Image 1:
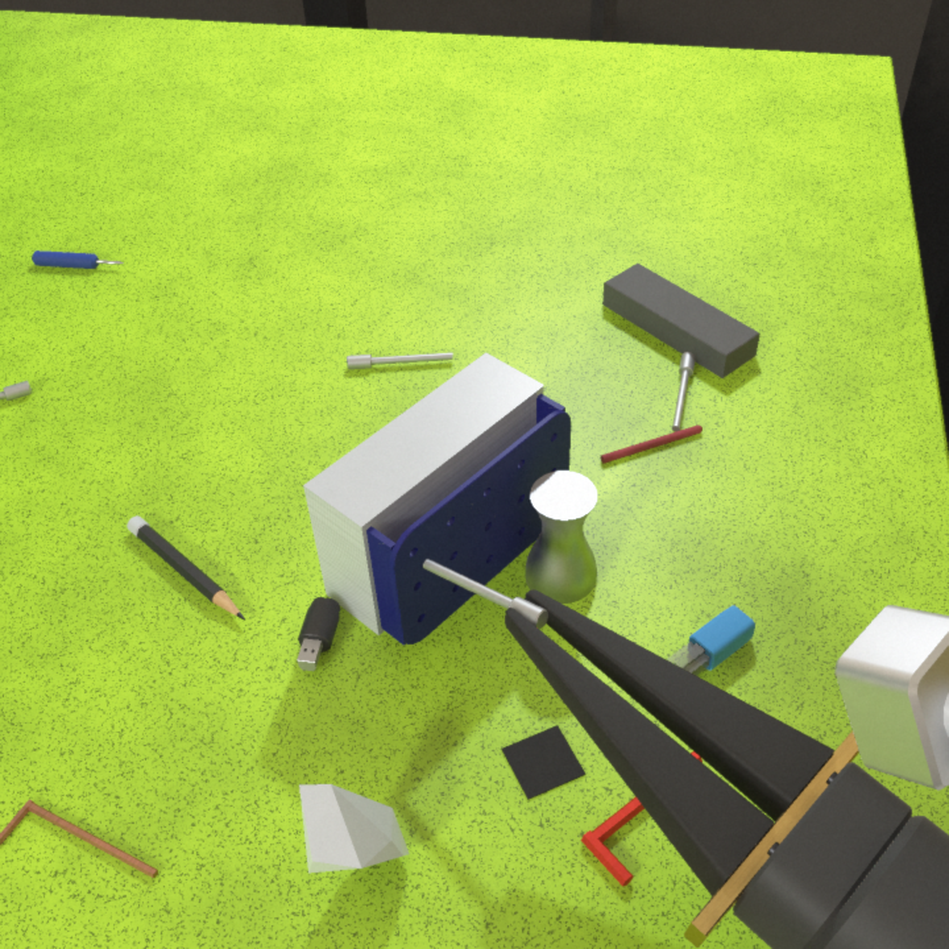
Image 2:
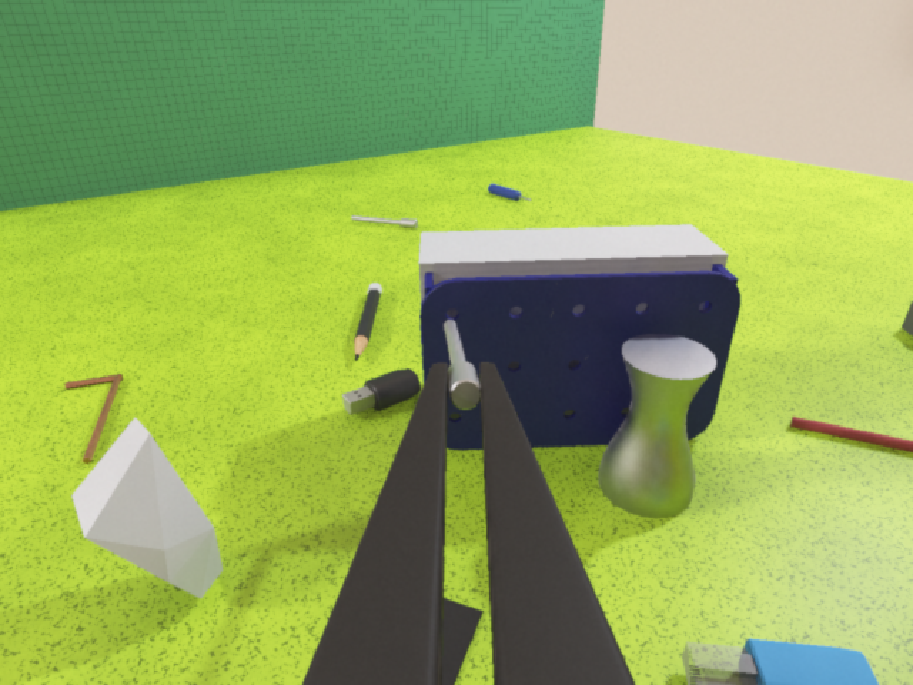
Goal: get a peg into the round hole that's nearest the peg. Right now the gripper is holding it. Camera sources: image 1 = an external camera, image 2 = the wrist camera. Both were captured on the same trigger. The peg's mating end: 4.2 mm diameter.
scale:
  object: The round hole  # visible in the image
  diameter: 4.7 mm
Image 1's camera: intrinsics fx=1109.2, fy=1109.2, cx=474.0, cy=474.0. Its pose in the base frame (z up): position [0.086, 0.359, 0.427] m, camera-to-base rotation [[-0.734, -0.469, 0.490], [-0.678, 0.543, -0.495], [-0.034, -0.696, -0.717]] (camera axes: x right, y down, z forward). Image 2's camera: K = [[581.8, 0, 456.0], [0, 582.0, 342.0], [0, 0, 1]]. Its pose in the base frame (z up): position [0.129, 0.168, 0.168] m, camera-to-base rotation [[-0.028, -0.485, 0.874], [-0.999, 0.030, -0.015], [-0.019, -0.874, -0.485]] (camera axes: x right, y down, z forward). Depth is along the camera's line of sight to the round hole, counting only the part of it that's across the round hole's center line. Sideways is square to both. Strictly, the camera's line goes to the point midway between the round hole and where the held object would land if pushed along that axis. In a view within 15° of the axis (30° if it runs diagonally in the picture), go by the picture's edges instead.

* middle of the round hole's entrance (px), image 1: [413, 552]
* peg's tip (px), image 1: [426, 563]
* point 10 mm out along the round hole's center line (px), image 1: [430, 564]
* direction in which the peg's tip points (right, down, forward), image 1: [-0.75, -0.30, 0.59]
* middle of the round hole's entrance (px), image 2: [452, 314]
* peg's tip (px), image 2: [450, 325]
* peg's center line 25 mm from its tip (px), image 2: [455, 348]
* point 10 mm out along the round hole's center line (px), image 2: [453, 327]
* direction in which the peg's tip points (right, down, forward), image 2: [-0.08, -0.31, 0.95]
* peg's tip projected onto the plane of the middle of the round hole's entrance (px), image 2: [449, 314]
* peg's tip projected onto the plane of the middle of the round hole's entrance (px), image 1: [411, 553]
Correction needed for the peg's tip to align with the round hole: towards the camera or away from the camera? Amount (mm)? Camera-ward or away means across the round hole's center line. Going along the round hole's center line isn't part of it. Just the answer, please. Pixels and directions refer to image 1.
1 mm away
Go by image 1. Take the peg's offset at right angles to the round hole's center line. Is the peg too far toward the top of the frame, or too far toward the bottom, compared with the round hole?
Too far toward the bottom
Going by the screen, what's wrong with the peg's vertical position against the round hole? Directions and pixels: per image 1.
It's low
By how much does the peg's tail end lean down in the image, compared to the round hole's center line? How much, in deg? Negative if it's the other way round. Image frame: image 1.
-8
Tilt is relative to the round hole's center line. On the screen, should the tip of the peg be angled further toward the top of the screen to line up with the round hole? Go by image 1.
Yes
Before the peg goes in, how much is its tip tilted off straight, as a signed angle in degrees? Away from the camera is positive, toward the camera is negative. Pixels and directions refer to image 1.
+8°
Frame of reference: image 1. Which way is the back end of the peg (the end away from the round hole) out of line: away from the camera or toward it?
Toward it
